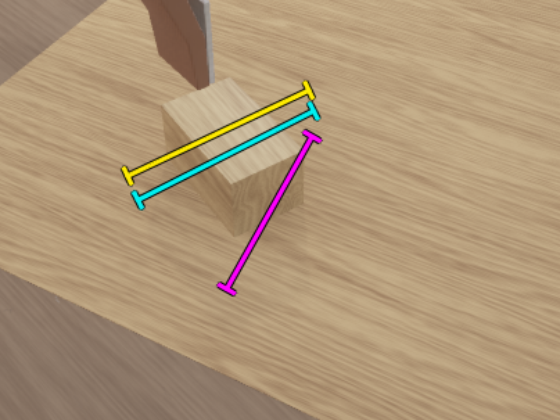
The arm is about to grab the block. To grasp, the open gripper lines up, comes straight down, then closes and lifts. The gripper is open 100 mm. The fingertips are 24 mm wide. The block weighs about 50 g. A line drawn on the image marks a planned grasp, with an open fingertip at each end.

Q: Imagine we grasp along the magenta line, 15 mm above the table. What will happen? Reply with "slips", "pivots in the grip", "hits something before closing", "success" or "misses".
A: slips
